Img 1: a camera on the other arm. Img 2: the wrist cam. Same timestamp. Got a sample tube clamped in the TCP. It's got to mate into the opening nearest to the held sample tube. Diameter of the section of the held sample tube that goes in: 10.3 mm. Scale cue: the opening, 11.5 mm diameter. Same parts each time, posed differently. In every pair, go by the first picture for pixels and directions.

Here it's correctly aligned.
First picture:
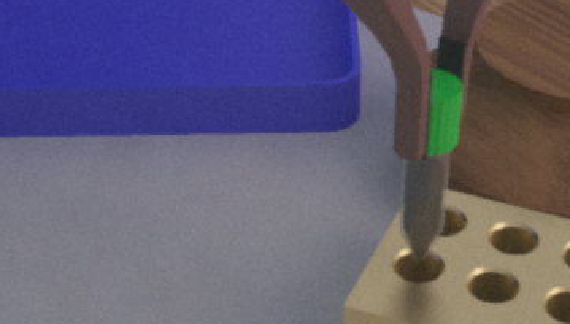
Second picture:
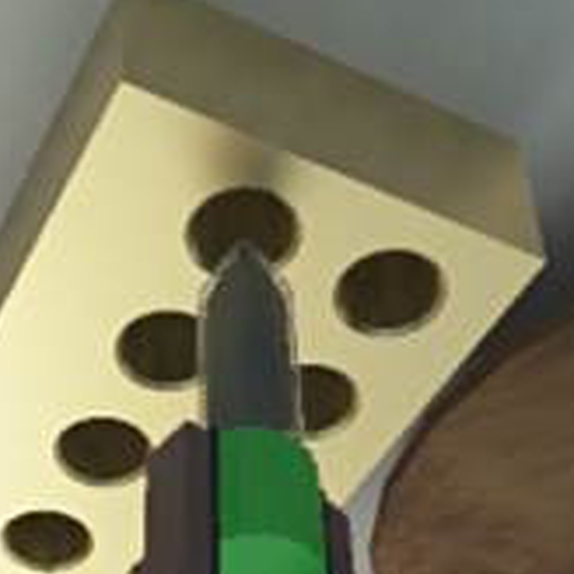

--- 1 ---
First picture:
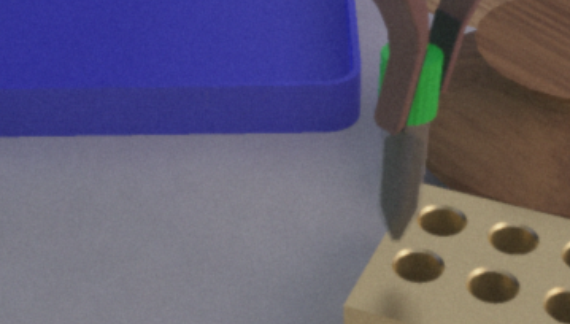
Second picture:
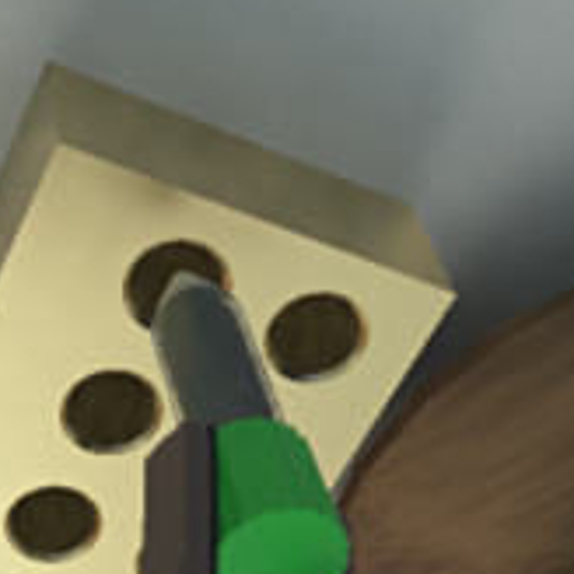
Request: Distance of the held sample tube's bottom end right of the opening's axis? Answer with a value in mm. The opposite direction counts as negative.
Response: -5.8

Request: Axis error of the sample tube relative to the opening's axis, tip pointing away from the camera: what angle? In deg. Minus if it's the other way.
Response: -4
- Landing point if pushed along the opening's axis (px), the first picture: (394, 267)
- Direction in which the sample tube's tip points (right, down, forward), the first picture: [-0.04, 0.76, 0.65]

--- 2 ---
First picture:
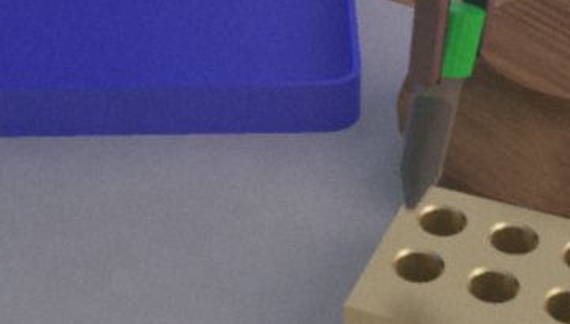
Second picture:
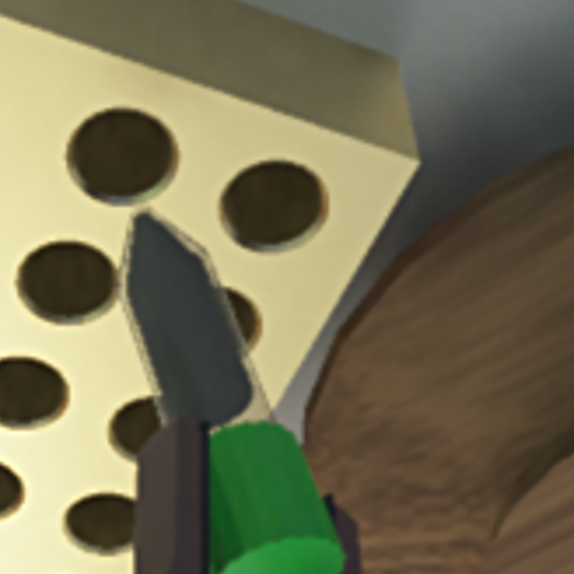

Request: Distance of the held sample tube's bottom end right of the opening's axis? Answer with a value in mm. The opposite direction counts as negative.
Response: -3.0

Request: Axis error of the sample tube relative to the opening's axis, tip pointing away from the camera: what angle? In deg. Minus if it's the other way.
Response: -16
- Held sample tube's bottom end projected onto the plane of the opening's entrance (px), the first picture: (406, 259)
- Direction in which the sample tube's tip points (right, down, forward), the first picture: [-0.18, 0.86, 0.48]

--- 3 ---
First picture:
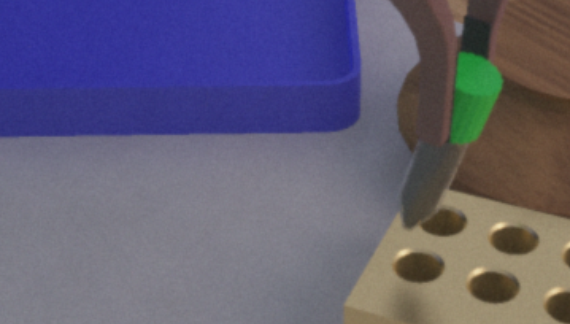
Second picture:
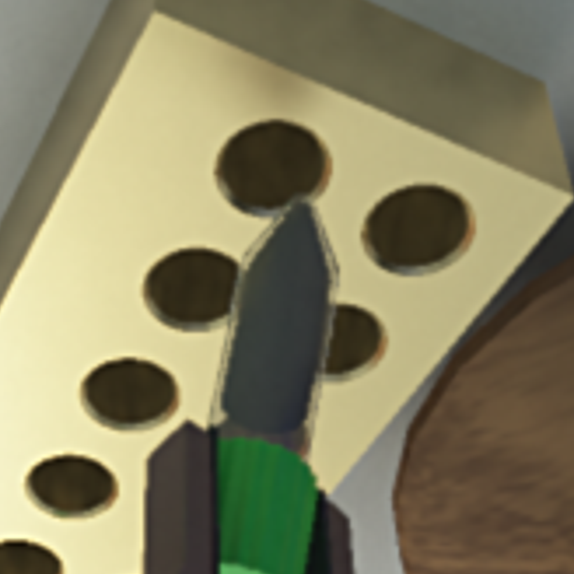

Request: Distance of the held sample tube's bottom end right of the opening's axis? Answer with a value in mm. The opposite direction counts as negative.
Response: -3.3

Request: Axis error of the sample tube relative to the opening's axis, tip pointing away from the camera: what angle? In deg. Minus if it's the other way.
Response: 8
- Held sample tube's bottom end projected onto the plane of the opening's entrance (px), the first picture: (405, 258)
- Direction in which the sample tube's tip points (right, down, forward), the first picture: [-0.23, 0.58, 0.78]
